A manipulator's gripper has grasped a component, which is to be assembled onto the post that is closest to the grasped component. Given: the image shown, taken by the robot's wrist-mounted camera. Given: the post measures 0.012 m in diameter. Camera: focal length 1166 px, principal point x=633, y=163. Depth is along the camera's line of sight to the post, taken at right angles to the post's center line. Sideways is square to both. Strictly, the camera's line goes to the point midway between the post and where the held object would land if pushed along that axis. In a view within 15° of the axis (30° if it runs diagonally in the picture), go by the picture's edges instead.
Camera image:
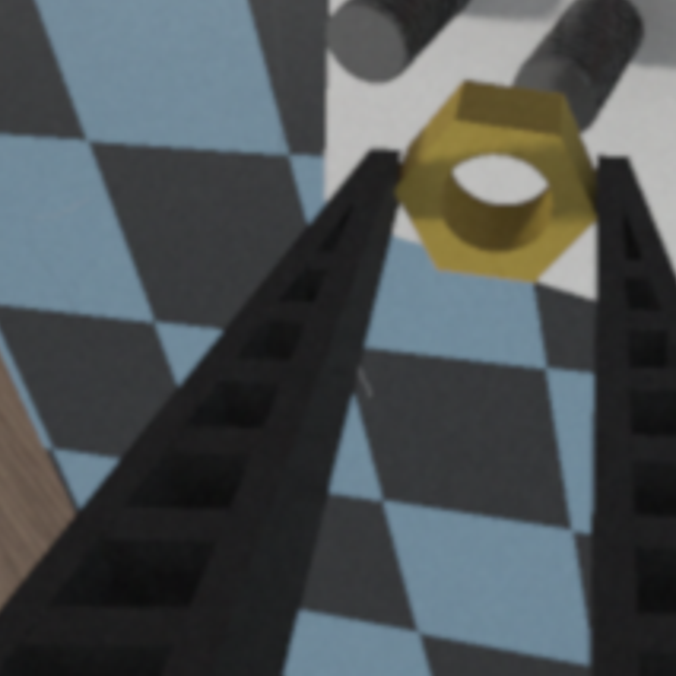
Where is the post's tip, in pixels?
x=552, y=101
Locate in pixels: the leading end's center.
x=503, y=158
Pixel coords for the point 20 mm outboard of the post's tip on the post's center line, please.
x=495, y=183
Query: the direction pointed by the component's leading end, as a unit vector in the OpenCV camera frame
[-0.02, -0.50, 0.86]
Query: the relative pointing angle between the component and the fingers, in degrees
0°
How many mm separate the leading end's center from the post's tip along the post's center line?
14.9 mm
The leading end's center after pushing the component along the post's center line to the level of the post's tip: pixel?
x=545, y=99
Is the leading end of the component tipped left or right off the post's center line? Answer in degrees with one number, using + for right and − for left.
-13
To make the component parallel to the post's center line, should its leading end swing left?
No
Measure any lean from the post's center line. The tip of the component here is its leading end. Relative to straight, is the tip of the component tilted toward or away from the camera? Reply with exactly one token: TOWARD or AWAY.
AWAY
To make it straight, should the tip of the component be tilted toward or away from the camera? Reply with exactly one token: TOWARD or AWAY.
TOWARD
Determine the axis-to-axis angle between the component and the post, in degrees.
17°
